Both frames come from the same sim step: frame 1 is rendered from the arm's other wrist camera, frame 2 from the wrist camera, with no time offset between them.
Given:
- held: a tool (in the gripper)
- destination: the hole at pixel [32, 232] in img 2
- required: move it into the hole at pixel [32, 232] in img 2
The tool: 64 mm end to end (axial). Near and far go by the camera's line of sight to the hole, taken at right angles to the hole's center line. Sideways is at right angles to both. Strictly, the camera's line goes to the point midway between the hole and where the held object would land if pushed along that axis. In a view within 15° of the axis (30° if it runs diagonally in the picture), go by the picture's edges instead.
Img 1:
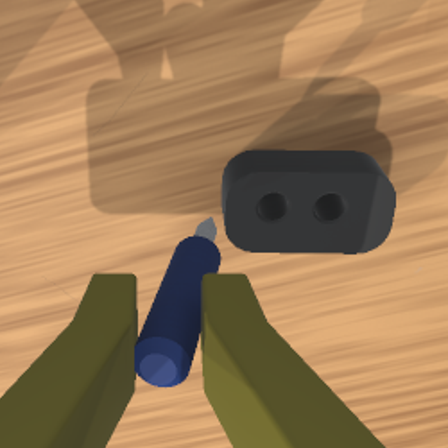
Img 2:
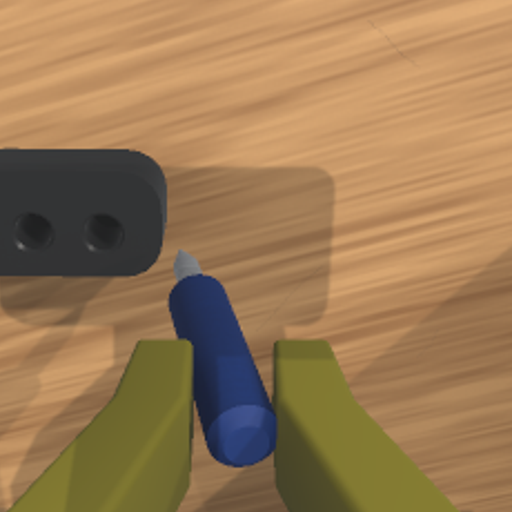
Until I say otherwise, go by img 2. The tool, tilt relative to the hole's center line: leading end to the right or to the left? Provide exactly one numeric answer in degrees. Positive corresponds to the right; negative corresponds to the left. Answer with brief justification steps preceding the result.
Leading end at (180, 250)
50 mm back along its center line: (227, 390)
If it were straight, that would be at (162, 381)
The difference has a component of 64.6 px to the right
At about 6.73 px/mm, that's 64.6 / 6.73 = 9.6 mm
Its tail end leans asin(9.6 / 50) = 11° that way, so its leading end points to the left
Final answer: -11
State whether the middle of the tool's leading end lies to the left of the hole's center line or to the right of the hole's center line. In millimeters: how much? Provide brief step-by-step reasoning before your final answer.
Leading end at (180, 250), hole at (32, 232)
Gap along the axis ≈ 7.6 mm
Pushed straight in, it lands at (182, 236)
Its miss has a component of 142.9 px to the right
Scale that way ≈ 4.94 px/mm
Offset = 142.9 / 4.94 = 28.9 mm
Final answer: 28.9 mm right
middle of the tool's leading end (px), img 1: (211, 218)
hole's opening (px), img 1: (330, 208)
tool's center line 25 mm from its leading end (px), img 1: (194, 264)
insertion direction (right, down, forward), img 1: [0.03, -0.48, 0.87]
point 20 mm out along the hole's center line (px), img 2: (11, 272)
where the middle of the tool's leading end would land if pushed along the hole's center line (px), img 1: (209, 205)
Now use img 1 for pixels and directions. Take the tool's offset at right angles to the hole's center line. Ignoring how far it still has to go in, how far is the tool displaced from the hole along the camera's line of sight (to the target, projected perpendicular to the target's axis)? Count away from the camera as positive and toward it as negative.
-10.3 mm
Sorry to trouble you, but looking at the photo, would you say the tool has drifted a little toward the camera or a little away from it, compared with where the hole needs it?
toward
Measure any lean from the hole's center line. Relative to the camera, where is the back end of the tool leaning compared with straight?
Toward the camera
